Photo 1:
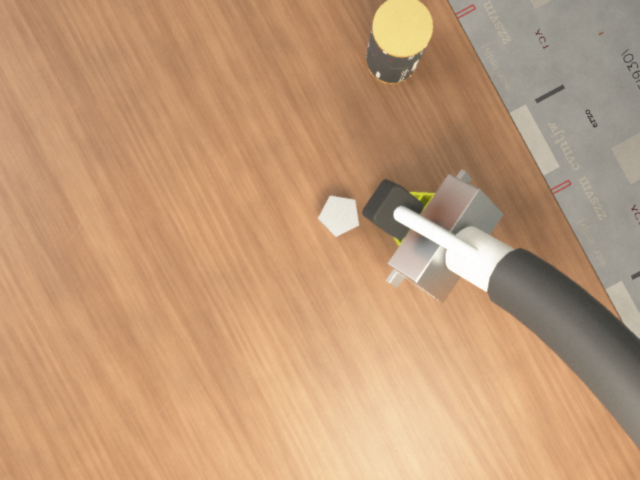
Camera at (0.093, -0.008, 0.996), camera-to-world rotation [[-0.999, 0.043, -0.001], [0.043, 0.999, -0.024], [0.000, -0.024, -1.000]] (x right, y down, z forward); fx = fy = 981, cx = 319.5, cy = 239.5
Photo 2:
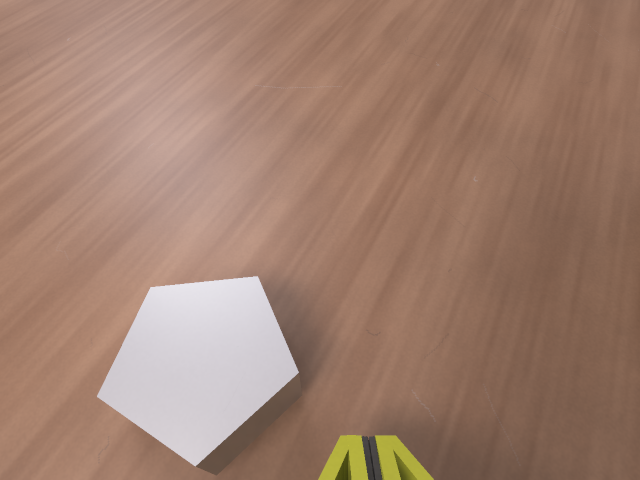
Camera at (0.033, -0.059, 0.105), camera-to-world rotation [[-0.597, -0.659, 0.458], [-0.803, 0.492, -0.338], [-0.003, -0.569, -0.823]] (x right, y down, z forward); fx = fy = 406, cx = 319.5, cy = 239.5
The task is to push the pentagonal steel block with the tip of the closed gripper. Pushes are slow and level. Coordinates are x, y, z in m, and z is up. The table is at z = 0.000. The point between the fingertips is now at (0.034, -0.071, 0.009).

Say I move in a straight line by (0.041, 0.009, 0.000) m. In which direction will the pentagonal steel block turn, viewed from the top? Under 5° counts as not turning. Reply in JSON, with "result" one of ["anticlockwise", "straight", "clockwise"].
{"result": "anticlockwise"}
